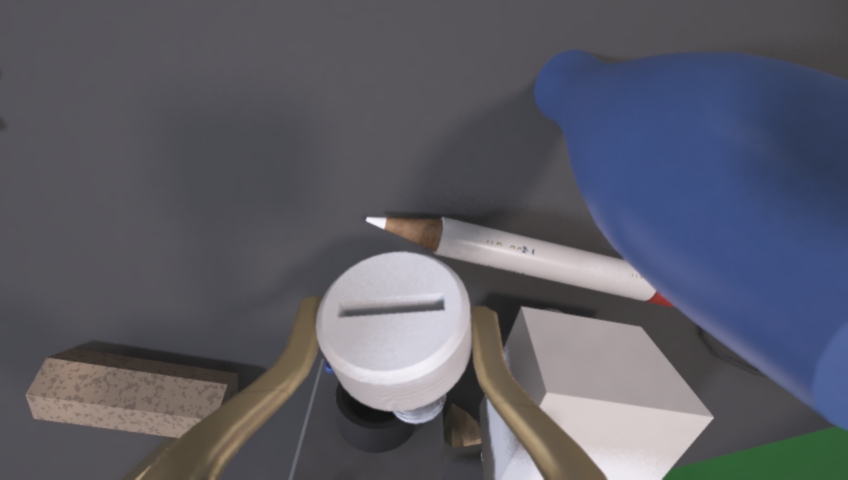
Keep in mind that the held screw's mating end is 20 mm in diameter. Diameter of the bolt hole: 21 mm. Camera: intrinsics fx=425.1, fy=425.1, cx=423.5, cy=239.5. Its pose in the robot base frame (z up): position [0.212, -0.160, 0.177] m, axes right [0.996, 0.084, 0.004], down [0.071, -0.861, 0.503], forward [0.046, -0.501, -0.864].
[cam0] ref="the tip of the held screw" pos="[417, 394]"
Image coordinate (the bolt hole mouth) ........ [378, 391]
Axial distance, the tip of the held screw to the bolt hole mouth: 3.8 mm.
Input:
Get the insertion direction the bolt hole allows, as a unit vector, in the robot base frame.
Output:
[0.00, -1.00, 0.00]
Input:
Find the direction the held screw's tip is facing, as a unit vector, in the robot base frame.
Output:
[0.19, -0.94, -0.29]
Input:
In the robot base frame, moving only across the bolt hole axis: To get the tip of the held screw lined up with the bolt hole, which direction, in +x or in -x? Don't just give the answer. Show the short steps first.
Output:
Move right ≈ -13.1 mm, along [1.00, 0.00, 0.01]
Move away from the camera ≈ 3.2 mm, along [0.01, 0.00, -1.00]
x: -13.1 × 1.0 + 3.2 × 0.01 = -13.1 mm
=> -x
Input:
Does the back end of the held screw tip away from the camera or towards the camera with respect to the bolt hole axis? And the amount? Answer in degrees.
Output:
towards, 17°
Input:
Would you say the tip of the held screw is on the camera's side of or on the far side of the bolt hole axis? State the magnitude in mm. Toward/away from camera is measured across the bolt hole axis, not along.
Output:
camera's side, 3.2 mm
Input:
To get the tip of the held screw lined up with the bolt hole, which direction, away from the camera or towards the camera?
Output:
away
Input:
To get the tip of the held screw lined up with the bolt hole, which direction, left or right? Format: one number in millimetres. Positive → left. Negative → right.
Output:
+13.1
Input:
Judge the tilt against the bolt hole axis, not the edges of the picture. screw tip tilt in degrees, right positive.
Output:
11
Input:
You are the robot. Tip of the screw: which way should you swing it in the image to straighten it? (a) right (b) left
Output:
b
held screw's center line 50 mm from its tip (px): [392, 311]
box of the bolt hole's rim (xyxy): [347, 368, 408, 418]
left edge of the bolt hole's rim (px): [348, 389]
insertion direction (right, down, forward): [-0.08, 0.86, 0.50]
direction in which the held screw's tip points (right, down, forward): [0.11, 0.67, 0.73]
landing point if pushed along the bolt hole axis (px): [416, 402]
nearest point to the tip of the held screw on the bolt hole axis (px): [378, 384]
